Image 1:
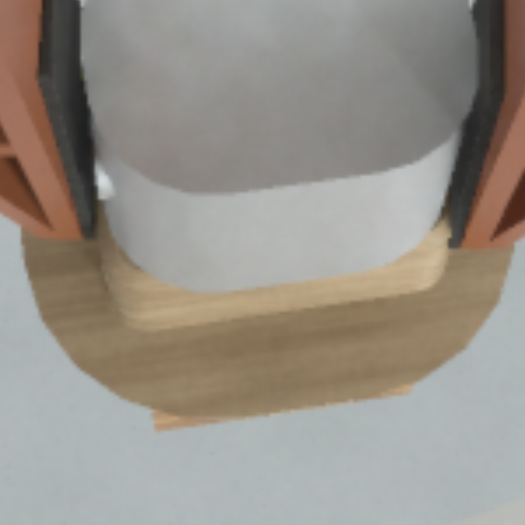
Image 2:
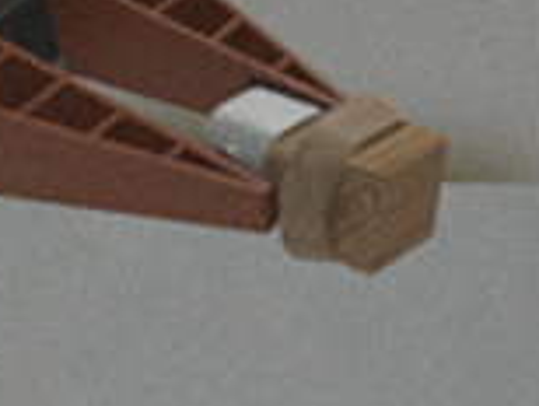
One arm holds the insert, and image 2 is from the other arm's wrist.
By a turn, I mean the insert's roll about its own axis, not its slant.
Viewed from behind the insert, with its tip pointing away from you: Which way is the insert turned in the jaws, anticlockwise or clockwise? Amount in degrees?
10.6° anticlockwise

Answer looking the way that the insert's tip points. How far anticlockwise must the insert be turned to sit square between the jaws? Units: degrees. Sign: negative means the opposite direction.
-10.6
